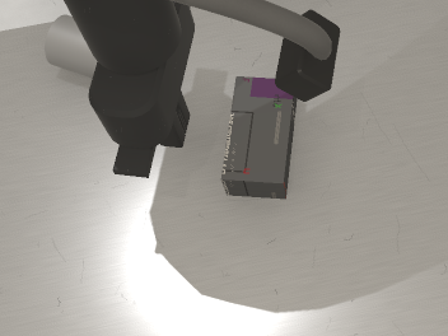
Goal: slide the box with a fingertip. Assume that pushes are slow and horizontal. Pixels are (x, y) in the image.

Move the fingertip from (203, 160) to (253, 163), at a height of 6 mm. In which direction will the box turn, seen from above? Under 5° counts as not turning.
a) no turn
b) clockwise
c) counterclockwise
c
